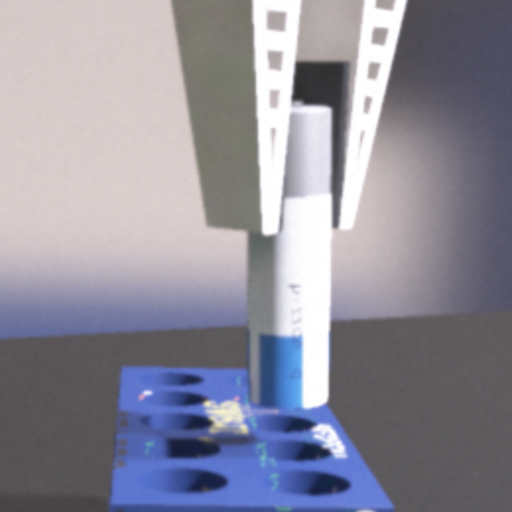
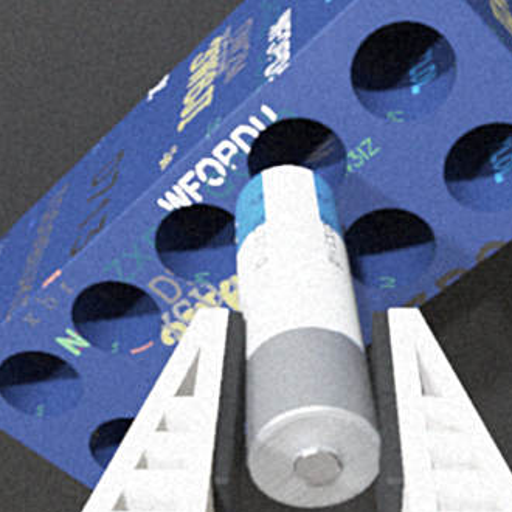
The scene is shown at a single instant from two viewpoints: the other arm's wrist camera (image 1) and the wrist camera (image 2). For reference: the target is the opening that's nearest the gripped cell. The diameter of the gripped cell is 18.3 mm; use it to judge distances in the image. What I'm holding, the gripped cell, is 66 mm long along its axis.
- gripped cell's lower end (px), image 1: (287, 398)
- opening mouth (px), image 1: (292, 450)
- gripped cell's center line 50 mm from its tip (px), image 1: (288, 178)
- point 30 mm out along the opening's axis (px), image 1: (298, 321)
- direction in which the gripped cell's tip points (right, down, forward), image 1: [0.01, 0.95, 0.30]
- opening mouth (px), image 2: (297, 163)
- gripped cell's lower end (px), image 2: (286, 211)
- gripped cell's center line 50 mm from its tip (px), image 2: (307, 389)
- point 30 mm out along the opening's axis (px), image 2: (295, 251)
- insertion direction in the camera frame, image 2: [0.00, -0.63, 0.78]
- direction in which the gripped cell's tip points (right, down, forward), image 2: [-0.08, -0.63, 0.78]
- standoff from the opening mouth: 11.3 mm
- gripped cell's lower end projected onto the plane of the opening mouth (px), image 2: (287, 180)
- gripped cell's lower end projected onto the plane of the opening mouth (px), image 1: (284, 445)
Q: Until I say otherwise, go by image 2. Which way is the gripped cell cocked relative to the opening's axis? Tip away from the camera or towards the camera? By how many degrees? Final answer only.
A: 0°
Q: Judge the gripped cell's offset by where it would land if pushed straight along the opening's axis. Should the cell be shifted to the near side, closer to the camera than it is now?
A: Yes
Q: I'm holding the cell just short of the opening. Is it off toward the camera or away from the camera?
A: It's off away from the camera.
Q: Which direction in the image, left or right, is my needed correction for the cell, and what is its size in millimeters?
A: Right, 1.8 mm
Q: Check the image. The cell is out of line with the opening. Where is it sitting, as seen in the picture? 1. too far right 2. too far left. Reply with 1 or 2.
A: 2
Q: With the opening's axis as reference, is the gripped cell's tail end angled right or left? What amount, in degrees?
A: right, 4°
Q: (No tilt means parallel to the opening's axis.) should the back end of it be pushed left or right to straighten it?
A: left
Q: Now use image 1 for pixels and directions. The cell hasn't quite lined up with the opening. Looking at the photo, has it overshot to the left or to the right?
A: It has overshot to the left.
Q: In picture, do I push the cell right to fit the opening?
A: Yes
